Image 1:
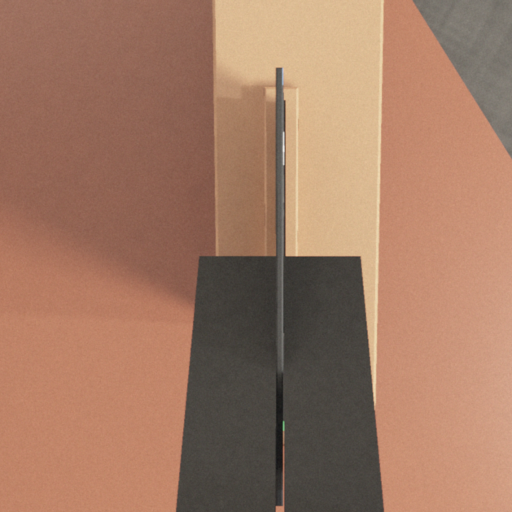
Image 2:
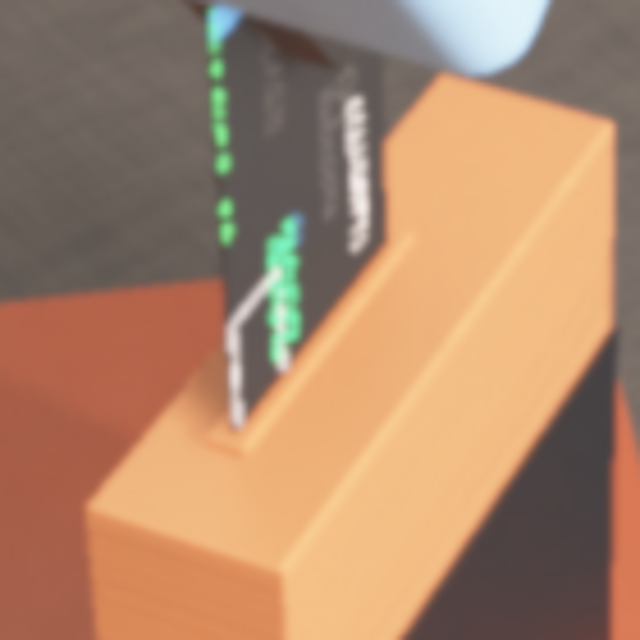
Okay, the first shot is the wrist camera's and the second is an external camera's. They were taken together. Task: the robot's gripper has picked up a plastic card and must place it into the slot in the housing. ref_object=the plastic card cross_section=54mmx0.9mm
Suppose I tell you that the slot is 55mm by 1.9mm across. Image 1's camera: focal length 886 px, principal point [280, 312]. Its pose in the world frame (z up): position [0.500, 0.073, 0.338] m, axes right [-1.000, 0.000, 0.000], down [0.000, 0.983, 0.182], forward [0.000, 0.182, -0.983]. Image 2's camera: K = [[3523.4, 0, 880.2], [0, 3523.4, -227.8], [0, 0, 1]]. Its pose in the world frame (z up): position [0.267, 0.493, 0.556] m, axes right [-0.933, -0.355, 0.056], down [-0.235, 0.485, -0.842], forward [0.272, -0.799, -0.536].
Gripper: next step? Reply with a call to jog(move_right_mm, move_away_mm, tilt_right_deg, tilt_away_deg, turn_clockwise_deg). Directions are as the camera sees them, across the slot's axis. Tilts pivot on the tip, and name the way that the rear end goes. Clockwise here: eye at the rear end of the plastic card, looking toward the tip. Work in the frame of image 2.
jog(0.0, 0.2, 0, 0, 0)
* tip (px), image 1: [281, 230]
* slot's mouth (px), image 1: [281, 229]
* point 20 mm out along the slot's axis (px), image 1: [281, 239]
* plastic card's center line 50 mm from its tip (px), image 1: [280, 259]
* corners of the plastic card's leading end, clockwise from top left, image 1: [279, 109], [284, 109], [283, 345], [279, 345]
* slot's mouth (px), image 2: [313, 330]
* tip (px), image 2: [313, 330]
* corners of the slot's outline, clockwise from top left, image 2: [381, 236], [391, 239], [239, 431], [229, 428]
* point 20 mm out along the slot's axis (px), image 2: [309, 240]
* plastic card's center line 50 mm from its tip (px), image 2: [302, 99]
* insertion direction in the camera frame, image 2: [-0.06, 0.84, 0.54]
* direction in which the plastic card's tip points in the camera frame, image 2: [-0.05, 0.84, 0.54]
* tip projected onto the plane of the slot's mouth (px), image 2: [313, 331]
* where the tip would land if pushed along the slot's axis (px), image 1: [281, 230]
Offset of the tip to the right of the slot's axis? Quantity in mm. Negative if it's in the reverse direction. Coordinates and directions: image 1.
0.1
